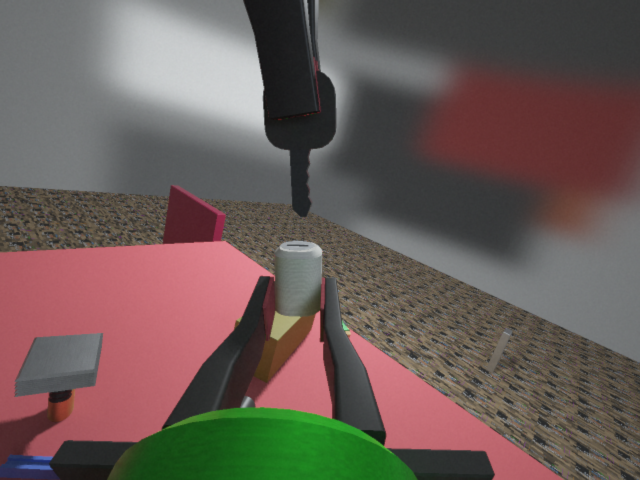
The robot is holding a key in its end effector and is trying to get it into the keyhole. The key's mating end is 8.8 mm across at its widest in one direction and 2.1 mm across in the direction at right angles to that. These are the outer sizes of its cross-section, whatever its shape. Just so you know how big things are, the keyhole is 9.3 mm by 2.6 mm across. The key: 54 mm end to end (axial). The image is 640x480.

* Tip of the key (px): (304, 216)
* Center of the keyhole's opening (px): (297, 245)
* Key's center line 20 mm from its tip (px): (301, 165)
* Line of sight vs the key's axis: 82 deg
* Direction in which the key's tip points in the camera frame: [0.03, 0.98, 0.18]
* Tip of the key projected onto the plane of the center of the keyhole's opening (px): (303, 249)
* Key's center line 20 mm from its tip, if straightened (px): (304, 165)
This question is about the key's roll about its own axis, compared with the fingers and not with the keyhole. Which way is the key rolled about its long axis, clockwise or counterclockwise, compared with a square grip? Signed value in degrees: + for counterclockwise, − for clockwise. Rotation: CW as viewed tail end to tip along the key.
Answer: 0
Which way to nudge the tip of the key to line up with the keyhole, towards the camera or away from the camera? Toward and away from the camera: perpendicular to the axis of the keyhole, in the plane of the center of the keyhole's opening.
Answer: Away
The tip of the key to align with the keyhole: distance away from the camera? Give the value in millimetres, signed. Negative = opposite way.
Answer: 6.8
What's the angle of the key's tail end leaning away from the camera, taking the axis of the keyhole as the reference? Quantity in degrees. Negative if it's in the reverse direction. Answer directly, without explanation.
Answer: 3
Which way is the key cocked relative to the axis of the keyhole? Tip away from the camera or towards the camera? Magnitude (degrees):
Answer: 3 deg towards
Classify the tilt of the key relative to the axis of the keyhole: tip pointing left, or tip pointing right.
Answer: Right
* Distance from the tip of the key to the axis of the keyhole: 7.3 mm
